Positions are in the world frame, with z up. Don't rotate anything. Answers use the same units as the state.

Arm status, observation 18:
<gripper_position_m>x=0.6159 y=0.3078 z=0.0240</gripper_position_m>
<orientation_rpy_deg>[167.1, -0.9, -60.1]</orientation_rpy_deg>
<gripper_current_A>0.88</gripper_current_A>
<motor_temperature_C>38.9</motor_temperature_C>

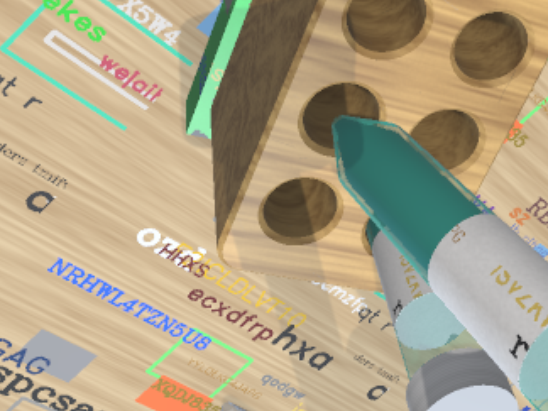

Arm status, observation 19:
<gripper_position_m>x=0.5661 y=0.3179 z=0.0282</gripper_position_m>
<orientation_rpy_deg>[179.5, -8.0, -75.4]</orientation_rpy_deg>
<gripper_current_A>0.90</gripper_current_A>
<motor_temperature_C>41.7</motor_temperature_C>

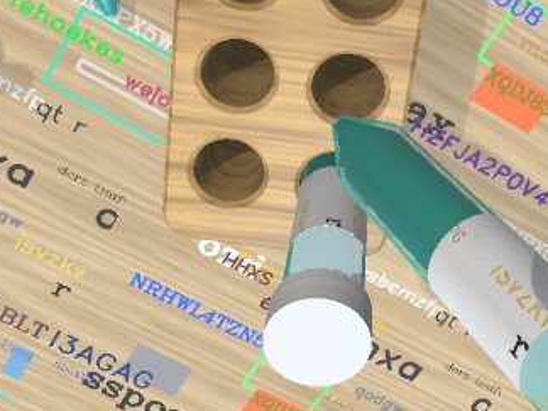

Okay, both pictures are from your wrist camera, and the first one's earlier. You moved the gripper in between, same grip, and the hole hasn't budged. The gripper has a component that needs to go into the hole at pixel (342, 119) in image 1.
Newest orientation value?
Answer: [179.5, -8.0, -75.4]

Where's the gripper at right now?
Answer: x=0.5661 y=0.3179 z=0.0282

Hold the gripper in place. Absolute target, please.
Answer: x=0.5661 y=0.3179 z=0.0282
